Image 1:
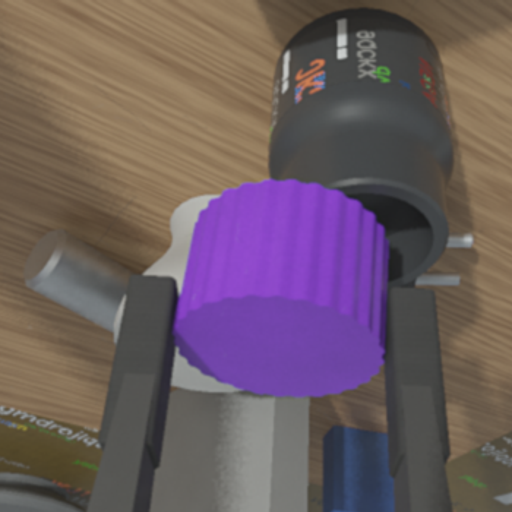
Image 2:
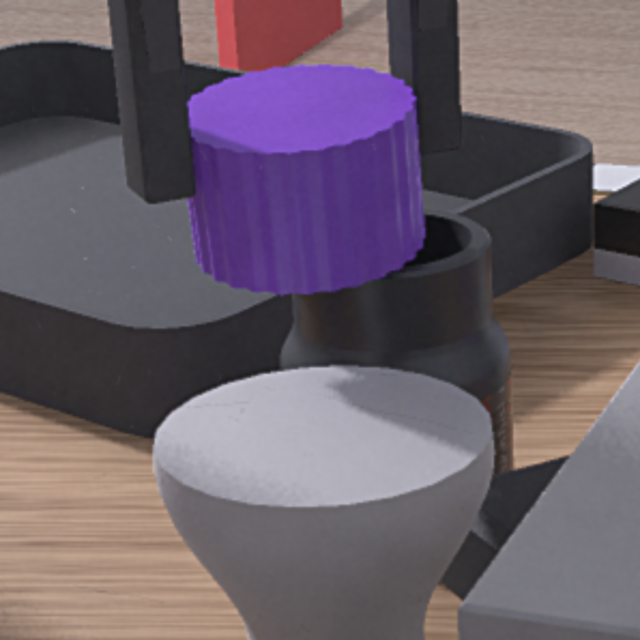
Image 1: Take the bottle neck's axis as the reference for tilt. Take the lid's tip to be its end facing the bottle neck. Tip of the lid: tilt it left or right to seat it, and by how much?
Left by 4°

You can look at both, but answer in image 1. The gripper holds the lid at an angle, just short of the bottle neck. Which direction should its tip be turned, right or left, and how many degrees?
Left, 4 degrees

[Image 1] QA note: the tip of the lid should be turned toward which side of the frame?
Left

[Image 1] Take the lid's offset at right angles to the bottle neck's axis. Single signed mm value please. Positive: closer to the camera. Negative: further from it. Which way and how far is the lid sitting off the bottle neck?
1.4

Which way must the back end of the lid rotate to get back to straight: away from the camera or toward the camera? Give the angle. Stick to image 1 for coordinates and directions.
Toward the camera, 4°

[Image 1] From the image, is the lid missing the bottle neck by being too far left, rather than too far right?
Yes

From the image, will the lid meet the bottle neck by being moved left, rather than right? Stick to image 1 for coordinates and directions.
No
